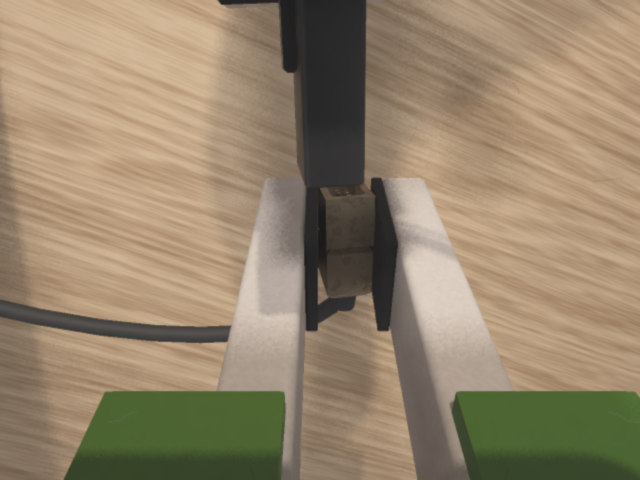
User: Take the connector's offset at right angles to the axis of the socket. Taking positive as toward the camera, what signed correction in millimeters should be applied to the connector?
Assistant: -46.7 mm

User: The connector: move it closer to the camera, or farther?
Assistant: Farther

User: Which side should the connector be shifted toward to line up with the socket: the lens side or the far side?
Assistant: the far side

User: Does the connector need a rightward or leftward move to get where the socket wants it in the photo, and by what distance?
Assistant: Rightward, 2.3 mm

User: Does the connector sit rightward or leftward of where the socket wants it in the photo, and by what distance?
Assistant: Leftward, 2.3 mm
